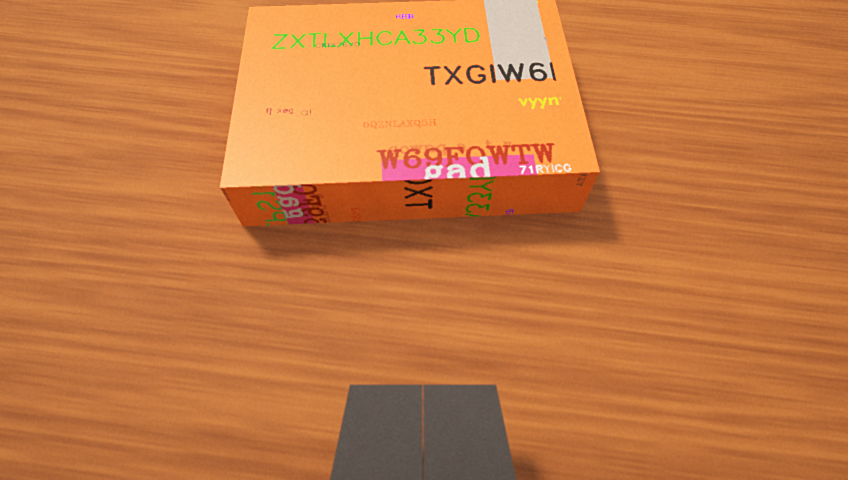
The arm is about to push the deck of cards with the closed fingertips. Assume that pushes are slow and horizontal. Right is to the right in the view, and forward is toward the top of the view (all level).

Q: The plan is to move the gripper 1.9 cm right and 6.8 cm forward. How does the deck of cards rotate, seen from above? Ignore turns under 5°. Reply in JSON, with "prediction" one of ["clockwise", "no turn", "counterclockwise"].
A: {"prediction": "counterclockwise"}
